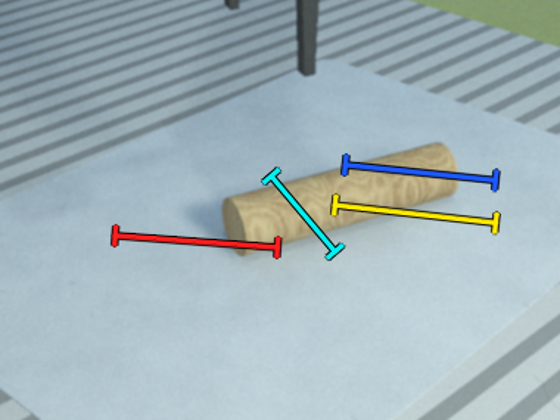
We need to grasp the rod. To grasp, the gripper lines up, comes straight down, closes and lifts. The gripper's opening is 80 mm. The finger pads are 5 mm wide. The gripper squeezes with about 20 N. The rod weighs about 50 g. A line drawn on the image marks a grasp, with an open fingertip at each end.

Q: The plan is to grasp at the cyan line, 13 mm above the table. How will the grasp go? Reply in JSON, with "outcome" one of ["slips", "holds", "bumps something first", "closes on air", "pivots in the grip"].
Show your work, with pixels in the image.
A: Open fingertips: (271, 176) and (334, 251)
Way in: clear.
The fingers overlap it by 17 mm from their tips.
Width at the pads: 29 mm
Once gripped, the pads press on it head-on.
Weight: about 50 g
Center of mass: (343, 196), 24 mm horizontally from the middle of where it's gripped
The pads can hold that.
Answer: {"outcome": "holds"}
